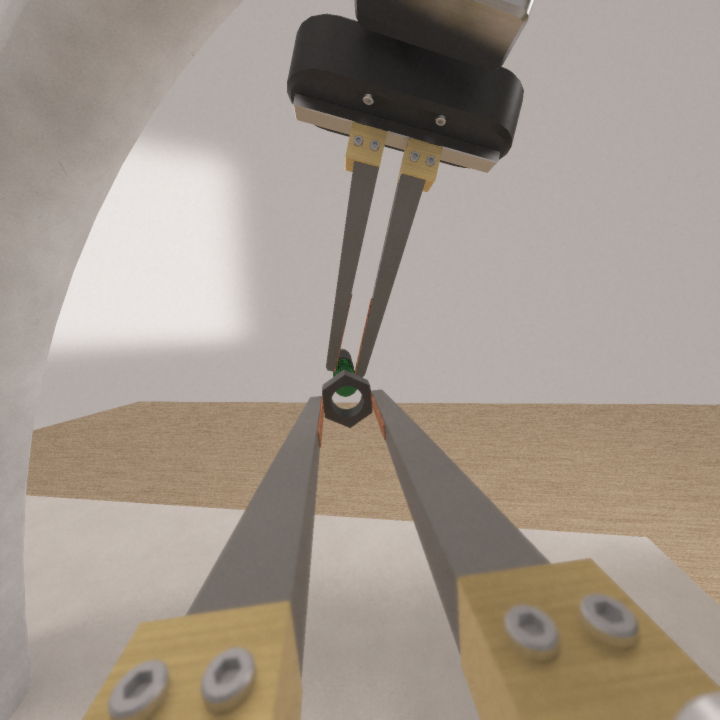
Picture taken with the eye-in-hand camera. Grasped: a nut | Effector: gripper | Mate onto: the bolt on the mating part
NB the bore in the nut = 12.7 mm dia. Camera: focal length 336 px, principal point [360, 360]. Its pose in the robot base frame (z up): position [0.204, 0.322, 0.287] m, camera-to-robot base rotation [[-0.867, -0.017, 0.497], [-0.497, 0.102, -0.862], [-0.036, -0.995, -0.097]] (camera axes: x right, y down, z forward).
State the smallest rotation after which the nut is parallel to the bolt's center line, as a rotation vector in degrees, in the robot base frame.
[0, 0, 0]
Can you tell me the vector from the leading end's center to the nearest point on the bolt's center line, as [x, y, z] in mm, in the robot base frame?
[-0.2, -0.1, 0.0]
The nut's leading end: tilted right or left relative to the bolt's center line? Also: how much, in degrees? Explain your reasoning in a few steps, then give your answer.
Leading end at [346, 394]
10 mm back along its center line: [347, 401]
If it were straight, that would be at [347, 401]
The difference has a component of 0.1 px left
At about 2.52 px/mm, that's 0.1 / 2.52 = 0.0 mm
Its back end leans asin(0.0 / 10) = 0° that way
Final answer: 0°
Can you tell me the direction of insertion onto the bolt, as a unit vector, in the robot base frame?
[0.56, -0.82, 0.08]
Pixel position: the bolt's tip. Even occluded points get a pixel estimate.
[345, 385]
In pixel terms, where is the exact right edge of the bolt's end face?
[357, 385]
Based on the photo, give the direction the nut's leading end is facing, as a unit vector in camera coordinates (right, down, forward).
[-0.08, -0.17, 0.98]
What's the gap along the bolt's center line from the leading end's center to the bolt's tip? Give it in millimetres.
Hard to tell when looking along the axis: roughly 8 to 25 mm. A look from the side would settle it.
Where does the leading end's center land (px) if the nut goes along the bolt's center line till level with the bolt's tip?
[345, 385]
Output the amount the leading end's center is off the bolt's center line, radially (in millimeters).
0.2 mm
